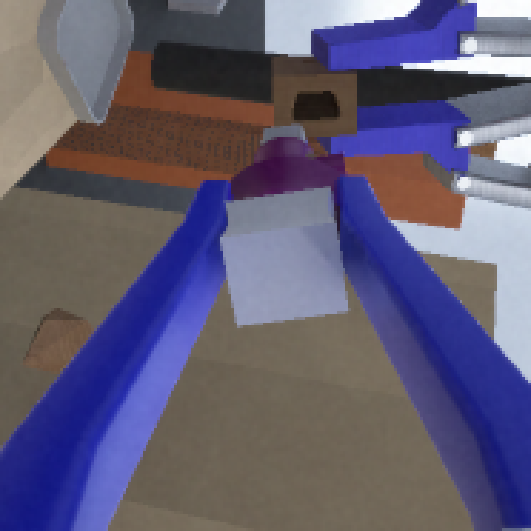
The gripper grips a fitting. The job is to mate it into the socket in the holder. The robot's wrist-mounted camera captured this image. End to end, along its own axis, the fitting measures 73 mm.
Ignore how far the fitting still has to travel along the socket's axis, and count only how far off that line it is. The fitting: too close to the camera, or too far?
Too close
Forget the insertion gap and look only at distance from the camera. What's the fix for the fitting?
Move it away from the camera.
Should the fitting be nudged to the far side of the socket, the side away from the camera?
Yes
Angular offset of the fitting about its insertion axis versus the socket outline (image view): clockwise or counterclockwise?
counterclockwise
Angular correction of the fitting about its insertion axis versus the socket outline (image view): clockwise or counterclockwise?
clockwise
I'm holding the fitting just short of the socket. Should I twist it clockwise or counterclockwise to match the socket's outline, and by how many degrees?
Clockwise, 7 degrees.
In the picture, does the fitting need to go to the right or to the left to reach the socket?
It needs to go to the right.
